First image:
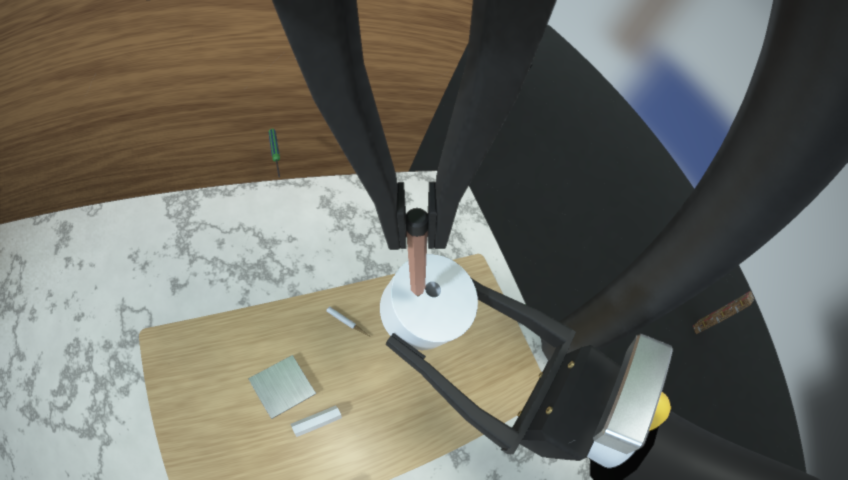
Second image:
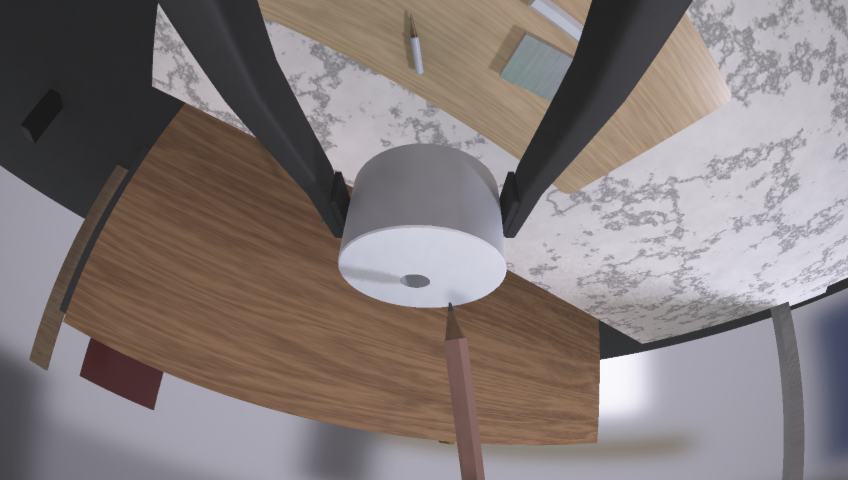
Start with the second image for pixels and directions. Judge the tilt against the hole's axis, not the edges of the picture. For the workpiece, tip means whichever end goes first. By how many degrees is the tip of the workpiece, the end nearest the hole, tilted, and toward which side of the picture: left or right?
9.3° to the left
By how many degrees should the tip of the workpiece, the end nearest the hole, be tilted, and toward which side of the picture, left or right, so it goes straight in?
9.3° to the right
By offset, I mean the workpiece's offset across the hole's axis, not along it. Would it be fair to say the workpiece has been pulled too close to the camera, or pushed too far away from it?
pushed
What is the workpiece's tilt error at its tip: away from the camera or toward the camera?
The tip is off by 14.9° toward the camera.
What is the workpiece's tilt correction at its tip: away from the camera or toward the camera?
The tip needs 14.9° away from the camera.
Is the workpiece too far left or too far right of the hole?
right
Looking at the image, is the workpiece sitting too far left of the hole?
No
